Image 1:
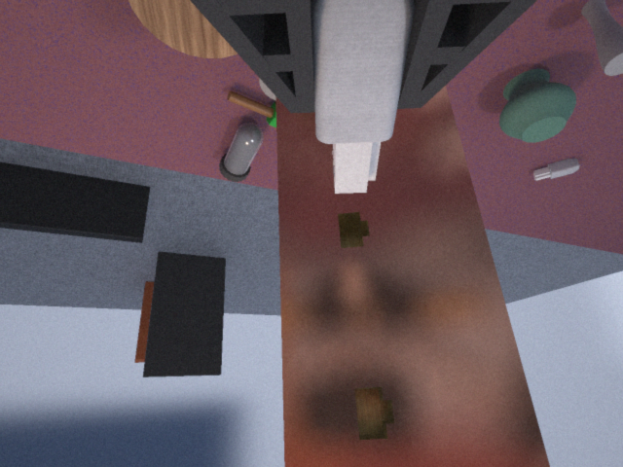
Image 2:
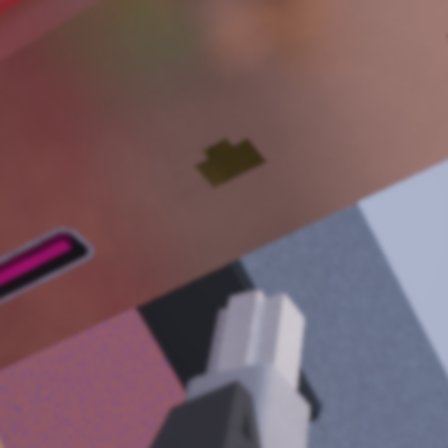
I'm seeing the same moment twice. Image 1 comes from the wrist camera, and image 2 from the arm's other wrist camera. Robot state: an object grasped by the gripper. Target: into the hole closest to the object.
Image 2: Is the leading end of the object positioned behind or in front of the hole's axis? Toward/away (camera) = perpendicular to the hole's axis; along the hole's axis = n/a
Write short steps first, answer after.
Image 2: tip at [261, 313], hole at [230, 163]
Image 1: tip at [348, 173], hole at [350, 229]
Let g be the gap along the axis, d the offset away from image 2's camera, and s the offset to the right in image 2
s ≈ 3.6 mm
In image 2 it looks 23.7 mm out along the axis: 0.65 g + 0.76 d - 0.01 s = 23.7
In image 1 it looks 0.0 mm across the axis (right is positive): -0.91 d - 0.42 s = 0.0
Solving: g = 38.5 mm, d = -1.7 mm
=> in front

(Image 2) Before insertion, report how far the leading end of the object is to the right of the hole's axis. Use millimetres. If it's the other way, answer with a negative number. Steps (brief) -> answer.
Tip at [261, 313], hole at [230, 163]
Gap along the axis ≈ 38.6 mm
Pushed straight in, it lands at [248, 156]
Its miss has a component of 18.9 px to the right
Scale that way ≈ 5.28 px/mm
Offset = 18.9 / 5.28 = 3.6 mm
=> 3.6

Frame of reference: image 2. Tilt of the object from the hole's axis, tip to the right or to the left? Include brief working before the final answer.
Tip at [261, 313]
10 mm back along its center line: [253, 365]
If it were straight, that would be at [266, 364]
The difference has a component of 12.3 px to the left
At about 6.69 px/mm, that's 12.3 / 6.69 = 1.8 mm
Its back end leans asin(1.8 / 10) = 10° that way, so its tip points to the right
=> right
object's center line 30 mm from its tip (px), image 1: [356, 37]
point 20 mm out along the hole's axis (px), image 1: [349, 199]
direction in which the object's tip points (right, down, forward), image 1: [0.04, 0.56, 0.83]
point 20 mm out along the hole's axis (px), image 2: [234, 238]
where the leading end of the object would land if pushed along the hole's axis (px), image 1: [350, 241]
